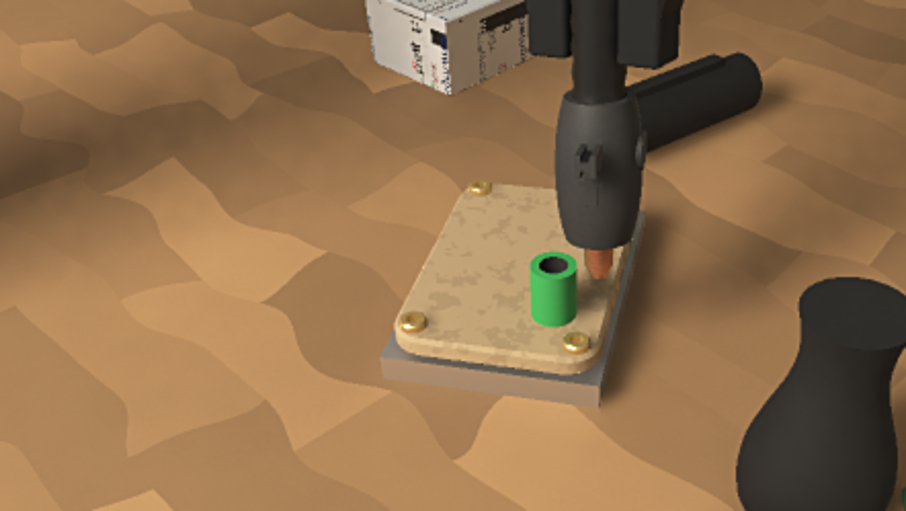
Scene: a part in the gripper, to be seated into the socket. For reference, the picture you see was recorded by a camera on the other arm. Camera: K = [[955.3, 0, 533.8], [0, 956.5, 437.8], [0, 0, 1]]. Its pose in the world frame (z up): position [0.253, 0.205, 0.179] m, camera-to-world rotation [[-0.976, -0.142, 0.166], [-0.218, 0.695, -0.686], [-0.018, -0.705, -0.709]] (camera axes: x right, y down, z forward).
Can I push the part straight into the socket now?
Not yet. Swing the part's tail end 9.9° closer to the camera, pivoting on its tip. Shift the part 10.4 mm left and 6.6 mm farther from the camera. Then push it straight in.

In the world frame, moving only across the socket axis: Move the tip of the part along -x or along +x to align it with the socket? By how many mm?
+x, 11.4 mm

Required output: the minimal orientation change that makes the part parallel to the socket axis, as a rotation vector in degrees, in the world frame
[-9, -3, 0]

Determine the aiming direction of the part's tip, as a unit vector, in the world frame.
[-0.06, 0.16, -0.98]

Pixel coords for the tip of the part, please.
(598, 275)

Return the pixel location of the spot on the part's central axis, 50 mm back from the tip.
(599, 43)

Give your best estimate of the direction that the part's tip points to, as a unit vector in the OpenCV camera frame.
[0.04, 0.82, 0.58]

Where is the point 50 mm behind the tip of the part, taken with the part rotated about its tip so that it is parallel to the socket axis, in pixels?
(606, 58)

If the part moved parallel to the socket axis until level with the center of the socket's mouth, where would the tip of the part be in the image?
(598, 282)

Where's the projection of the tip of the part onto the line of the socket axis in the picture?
(553, 258)
